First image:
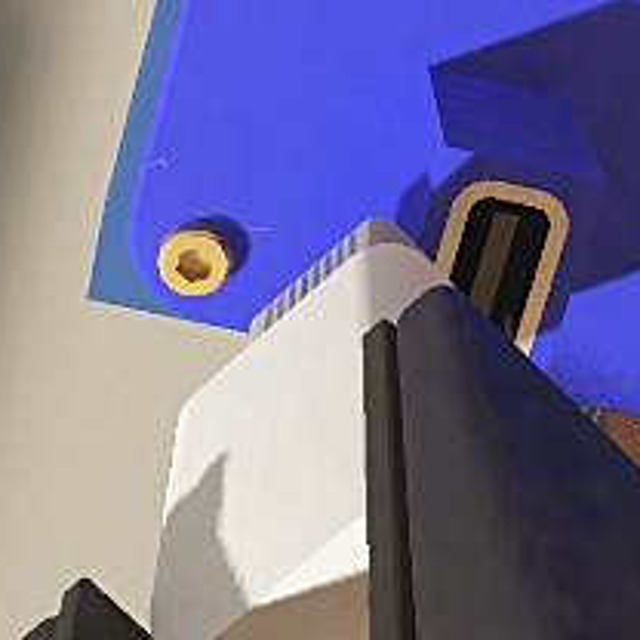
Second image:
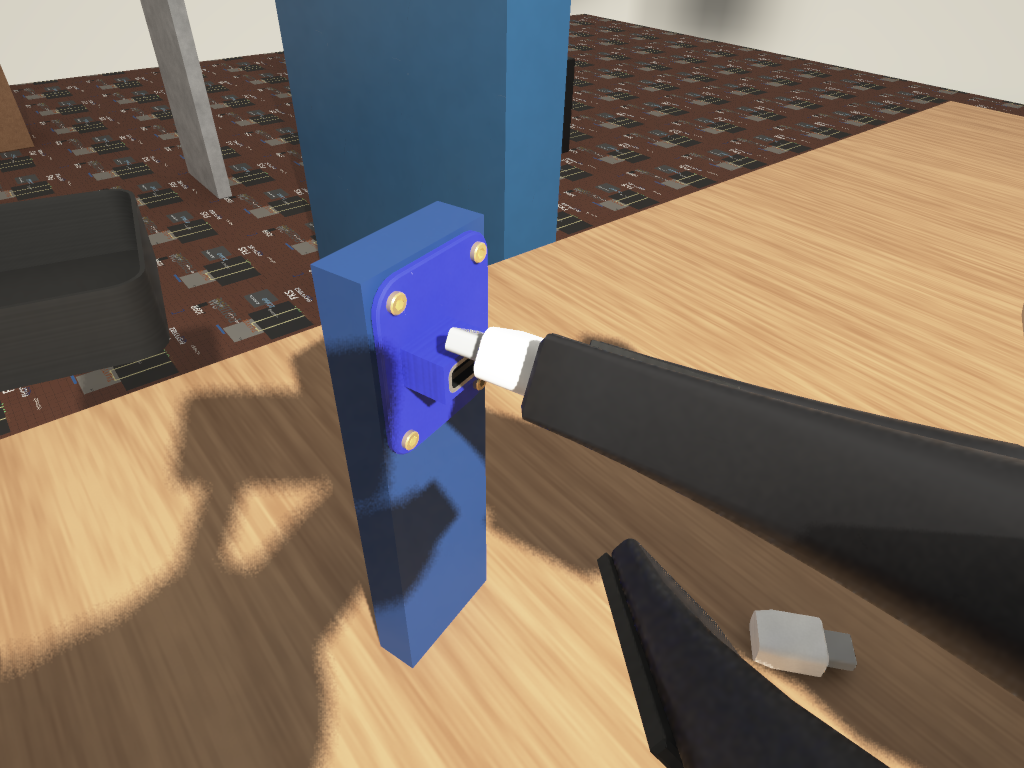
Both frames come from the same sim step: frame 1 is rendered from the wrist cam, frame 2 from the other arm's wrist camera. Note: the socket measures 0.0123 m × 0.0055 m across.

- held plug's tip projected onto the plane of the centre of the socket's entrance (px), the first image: (338, 290)

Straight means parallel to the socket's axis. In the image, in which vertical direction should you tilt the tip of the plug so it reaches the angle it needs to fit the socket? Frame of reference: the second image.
Up

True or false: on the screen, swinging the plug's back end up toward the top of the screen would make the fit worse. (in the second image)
True
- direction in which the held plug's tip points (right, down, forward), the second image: [-0.83, -0.32, 0.46]

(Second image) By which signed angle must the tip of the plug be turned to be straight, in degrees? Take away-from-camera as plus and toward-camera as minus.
-2°
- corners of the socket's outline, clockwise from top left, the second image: (451, 371), (483, 346), (483, 364), (452, 390)
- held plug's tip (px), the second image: (461, 339)
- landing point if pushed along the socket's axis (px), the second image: (460, 339)
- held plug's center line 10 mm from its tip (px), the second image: (498, 353)

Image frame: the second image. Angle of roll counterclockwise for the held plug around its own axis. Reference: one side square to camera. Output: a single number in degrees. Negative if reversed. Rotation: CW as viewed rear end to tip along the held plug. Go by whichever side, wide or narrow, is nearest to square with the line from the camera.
7
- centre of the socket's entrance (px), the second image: (467, 367)

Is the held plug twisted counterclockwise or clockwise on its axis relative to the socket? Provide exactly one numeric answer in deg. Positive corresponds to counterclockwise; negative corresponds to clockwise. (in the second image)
-32

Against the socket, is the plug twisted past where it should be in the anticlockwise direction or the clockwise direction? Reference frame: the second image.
clockwise

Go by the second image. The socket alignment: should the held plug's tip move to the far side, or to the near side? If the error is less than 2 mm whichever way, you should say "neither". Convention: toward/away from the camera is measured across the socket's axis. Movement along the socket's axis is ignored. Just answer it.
far side

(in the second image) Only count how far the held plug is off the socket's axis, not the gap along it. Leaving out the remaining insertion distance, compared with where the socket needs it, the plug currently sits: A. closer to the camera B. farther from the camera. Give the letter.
A
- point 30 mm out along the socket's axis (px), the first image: (567, 615)
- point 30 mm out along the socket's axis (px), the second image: (579, 415)
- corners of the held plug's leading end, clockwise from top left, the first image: (243, 325), (379, 206), (435, 261), (299, 379)
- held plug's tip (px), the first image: (338, 293)
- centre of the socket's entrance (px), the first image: (489, 286)

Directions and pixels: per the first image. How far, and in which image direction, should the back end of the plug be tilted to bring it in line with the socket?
2° to the right

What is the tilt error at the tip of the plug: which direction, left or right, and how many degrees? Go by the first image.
Right, 2°

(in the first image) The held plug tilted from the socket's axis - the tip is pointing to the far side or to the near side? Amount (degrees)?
far side, 1°

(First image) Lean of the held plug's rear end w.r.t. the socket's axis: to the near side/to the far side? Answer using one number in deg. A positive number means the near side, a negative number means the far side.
1

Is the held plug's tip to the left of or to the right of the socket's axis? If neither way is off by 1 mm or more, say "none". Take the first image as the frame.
left

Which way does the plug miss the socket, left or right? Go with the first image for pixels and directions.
left
